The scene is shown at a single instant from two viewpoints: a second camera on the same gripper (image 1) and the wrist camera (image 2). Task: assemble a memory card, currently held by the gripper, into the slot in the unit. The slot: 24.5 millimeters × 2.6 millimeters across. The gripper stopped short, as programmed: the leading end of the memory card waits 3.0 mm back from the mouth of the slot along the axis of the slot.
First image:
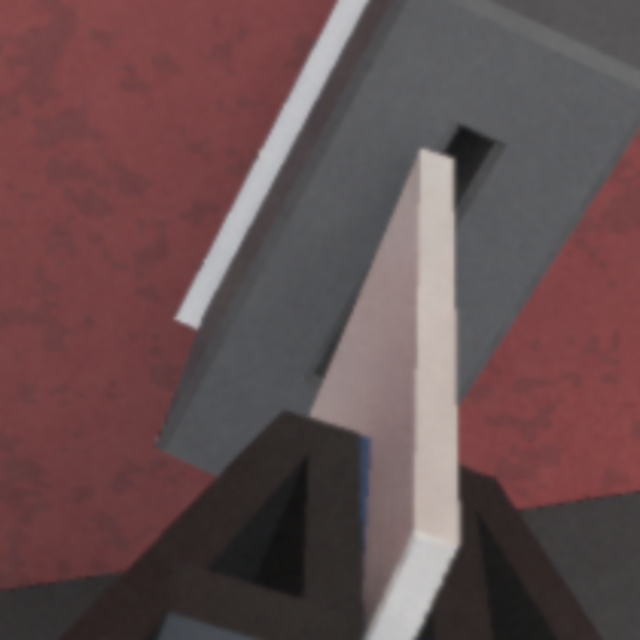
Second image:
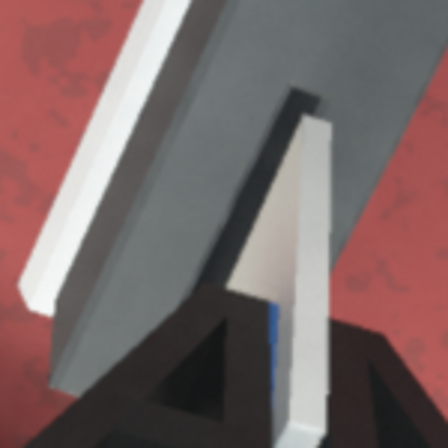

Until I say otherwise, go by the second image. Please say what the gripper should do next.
Tilt the memory card's rear end 8° right and 6° to the near side, pivoting on its leading end. Turn it 5° clockwise, as seen from its rear end. Shift the memory card 1 mm left. Then push it straight in.
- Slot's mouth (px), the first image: (398, 269)
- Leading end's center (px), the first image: (372, 304)
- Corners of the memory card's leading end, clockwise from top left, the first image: (420, 146), (452, 157), (327, 452), (297, 442)
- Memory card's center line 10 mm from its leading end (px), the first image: (366, 410)
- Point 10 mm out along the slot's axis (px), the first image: (372, 382)
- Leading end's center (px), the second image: (263, 238)
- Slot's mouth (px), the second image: (244, 224)
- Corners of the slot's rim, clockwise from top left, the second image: (292, 89), (323, 100), (199, 346), (170, 337)
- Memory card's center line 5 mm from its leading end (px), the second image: (259, 279)
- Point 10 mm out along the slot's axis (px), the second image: (254, 292)
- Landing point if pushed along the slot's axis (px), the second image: (259, 219)
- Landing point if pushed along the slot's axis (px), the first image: (380, 272)
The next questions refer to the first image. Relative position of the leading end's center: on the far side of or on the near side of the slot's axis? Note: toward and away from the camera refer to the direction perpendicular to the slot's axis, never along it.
Far side
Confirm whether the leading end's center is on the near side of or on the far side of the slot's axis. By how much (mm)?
Far side, 1 mm
